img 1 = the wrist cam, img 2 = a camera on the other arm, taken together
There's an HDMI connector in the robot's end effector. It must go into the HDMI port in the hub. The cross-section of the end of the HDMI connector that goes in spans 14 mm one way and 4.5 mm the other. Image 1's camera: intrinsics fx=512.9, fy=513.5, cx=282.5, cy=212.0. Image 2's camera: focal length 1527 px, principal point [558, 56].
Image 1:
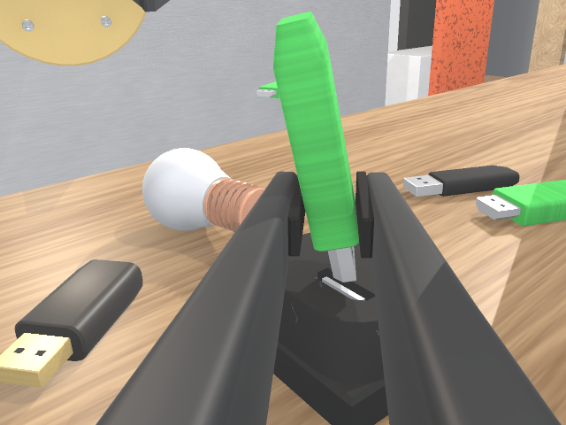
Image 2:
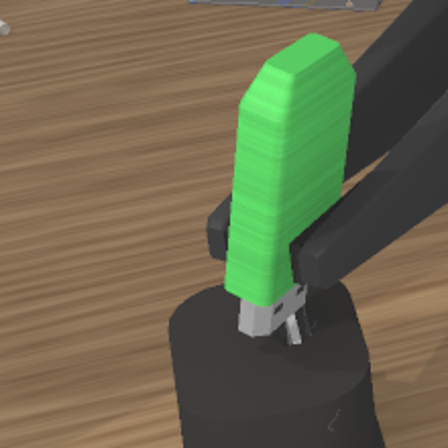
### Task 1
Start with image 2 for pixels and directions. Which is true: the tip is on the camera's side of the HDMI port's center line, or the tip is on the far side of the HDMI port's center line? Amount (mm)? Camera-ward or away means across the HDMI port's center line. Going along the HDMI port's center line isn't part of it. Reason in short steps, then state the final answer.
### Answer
Image 2: tip at [275, 314], HDMI port at [291, 317]
Image 1: tip at [344, 264], HDMI port at [342, 284]
Let g be the gap along the axis, d the offset away from image 2's camera, and s the offset to the right in image 2
s ≈ -2.4 mm
In image 2 it looks 0.9 mm out along the axis: 0.82 g + 0.58 d = 0.9
In image 1 it looks 4.3 mm out along the axis: 0.86 g - 0.39 d - 0.34 s = 4.3
Solving: g = 2.9 mm, d = -2.5 mm
=> camera's side, 2.5 mm
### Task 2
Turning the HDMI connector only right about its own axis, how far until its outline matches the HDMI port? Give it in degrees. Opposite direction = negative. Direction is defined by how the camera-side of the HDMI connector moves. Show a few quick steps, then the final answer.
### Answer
Across its tip, its midline runs from [264, 308] to [287, 319]
Matched to the HDMI port, that would run from [261, 315] to [289, 313]
So it's rolled about 43° left
=> 43
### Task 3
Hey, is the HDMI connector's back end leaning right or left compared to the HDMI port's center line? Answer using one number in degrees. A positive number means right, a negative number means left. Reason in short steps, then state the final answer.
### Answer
Tip at [275, 314]
30 mm back along its center line: [292, 160]
If it were straight, that would be at [254, 153]
The difference has a component of 36.5 px right
At about 6.68 px/mm, that's 36.5 / 6.68 = 5.5 mm
Its back end leans asin(5.5 / 30) = 11° that way, so its tip points left
=> 11
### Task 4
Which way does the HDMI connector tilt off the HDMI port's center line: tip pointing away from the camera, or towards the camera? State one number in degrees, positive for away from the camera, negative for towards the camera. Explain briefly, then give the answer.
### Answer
If it were straight, the HDMI connector would be seen about 55° from end-on
It's seen about 51° from end-on
Its back end leans 55 - 51 = 4° towards the camera, so its tip points away from the camera
=> 4
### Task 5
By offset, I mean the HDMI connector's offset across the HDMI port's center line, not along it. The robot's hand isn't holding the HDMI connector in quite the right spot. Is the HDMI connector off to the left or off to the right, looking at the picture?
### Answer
It's off to the left.
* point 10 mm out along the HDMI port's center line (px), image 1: [344, 240]
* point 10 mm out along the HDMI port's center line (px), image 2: [285, 267]
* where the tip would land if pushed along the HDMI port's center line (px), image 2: [277, 329]
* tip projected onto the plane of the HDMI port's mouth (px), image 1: [344, 276]
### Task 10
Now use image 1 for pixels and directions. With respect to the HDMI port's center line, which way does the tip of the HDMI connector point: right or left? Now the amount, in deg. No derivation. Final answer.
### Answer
right, 11 deg
